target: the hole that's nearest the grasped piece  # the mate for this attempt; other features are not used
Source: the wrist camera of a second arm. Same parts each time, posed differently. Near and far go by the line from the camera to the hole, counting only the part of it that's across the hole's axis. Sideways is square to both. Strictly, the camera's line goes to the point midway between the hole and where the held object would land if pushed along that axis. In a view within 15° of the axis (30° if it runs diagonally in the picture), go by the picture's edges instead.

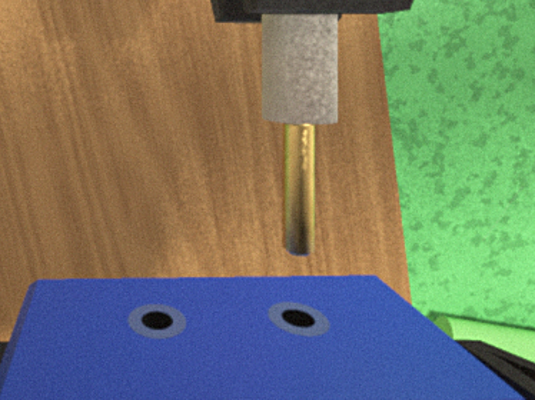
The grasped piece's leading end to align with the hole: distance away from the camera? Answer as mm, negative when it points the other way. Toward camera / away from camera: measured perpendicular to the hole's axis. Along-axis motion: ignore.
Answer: 0.0

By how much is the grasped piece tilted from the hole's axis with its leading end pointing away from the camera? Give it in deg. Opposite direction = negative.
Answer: 0

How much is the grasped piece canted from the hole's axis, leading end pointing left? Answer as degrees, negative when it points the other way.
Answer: 0
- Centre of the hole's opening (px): [298, 318]
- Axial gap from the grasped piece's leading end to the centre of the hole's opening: 9.0 mm

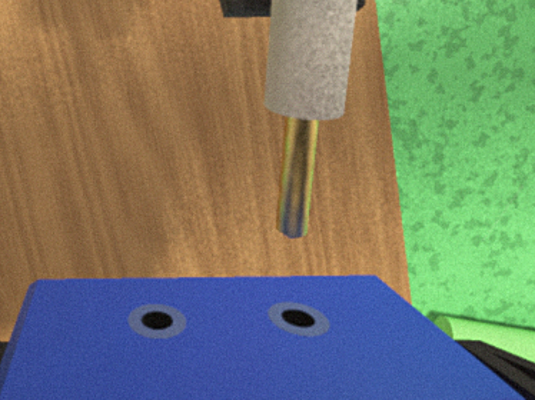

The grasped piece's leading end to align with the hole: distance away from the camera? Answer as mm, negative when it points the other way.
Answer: -0.3

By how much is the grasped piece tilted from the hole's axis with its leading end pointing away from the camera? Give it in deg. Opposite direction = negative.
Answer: 11

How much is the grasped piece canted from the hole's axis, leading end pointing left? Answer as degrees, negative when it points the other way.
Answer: 5
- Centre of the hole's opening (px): [298, 318]
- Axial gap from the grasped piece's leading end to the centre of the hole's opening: 11.4 mm

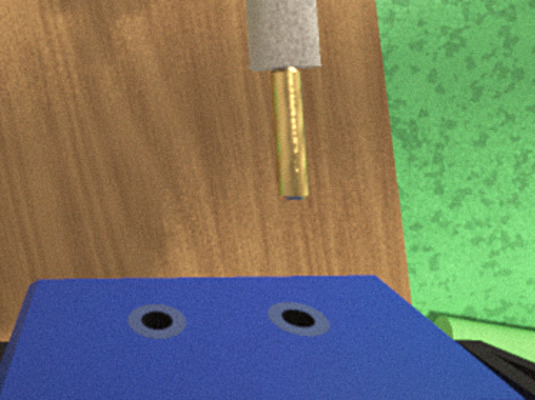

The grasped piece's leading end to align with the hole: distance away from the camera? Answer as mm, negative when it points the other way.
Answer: -1.3

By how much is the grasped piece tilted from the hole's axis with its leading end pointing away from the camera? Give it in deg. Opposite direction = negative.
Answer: -4

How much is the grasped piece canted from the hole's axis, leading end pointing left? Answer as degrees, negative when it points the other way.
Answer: -4
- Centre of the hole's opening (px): [298, 318]
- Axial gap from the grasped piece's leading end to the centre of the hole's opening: 15.9 mm
